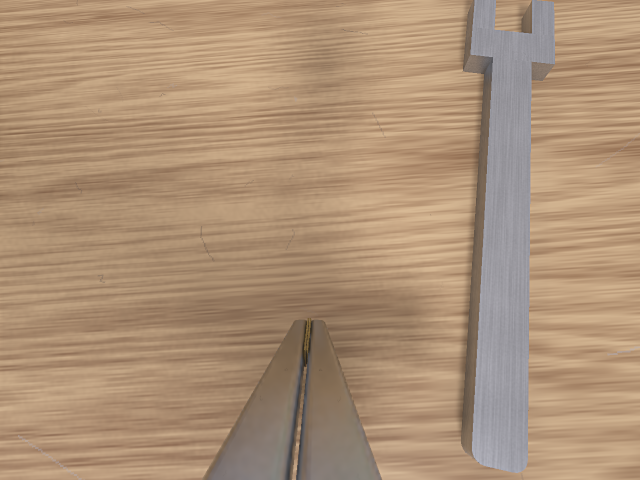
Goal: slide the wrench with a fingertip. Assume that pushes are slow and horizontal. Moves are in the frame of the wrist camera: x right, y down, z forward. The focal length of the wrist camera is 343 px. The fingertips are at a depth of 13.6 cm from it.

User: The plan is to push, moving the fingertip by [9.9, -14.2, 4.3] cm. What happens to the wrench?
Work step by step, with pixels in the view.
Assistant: The push goes from [309, 326] to [501, 33].
In the view, it goes mostly up.
The center of mass is at [503, 166].
The push's line passes left of the center of mass.
Pushing up, left of the center of mass, turns it clockwise.
Answer: It slides, and turns clockwise by about 10° (seen from above).

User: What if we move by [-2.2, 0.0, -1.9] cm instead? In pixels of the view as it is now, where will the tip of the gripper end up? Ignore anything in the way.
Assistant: [244, 339]

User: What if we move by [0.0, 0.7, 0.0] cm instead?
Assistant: [309, 343]

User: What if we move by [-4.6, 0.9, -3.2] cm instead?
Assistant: [154, 381]

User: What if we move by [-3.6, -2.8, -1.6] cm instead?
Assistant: [205, 257]
